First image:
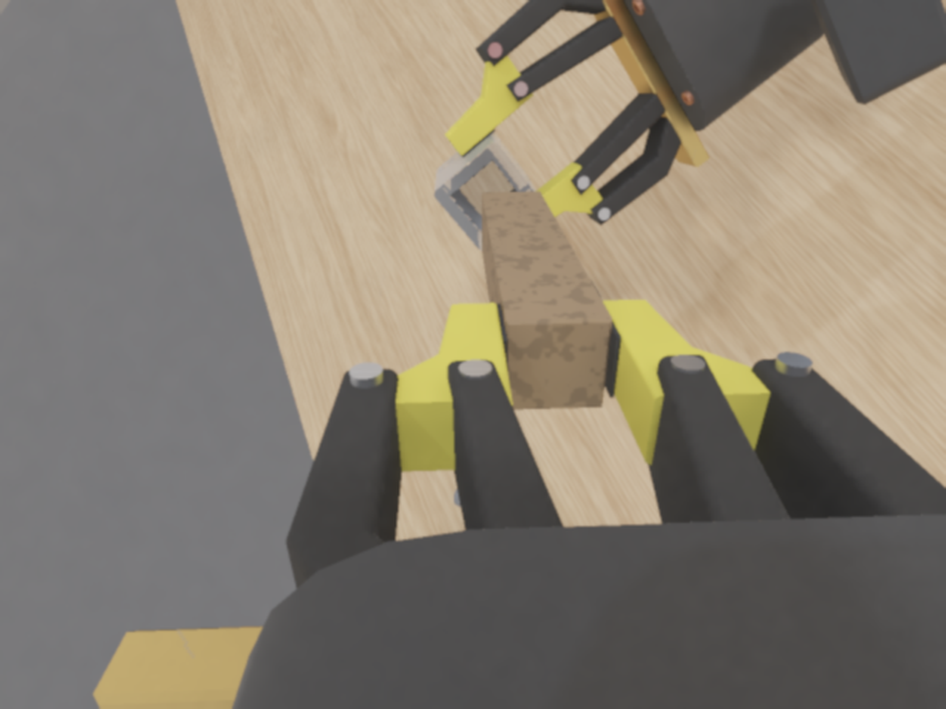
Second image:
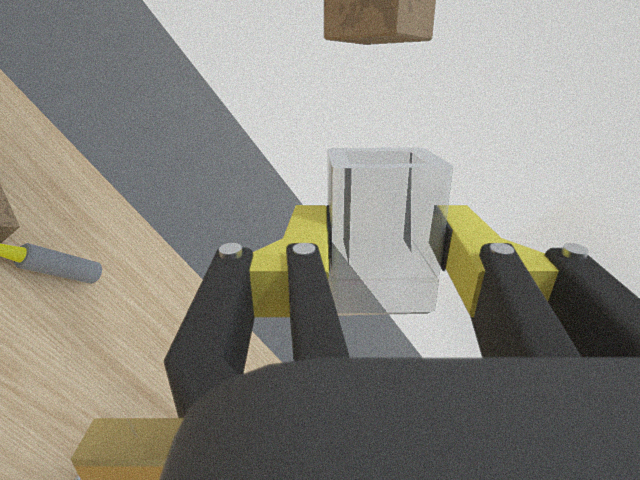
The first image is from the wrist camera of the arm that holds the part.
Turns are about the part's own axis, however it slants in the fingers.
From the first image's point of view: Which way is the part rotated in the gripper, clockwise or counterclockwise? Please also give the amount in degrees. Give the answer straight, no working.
0.0°
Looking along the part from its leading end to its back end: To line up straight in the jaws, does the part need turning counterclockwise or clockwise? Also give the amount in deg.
0.0°
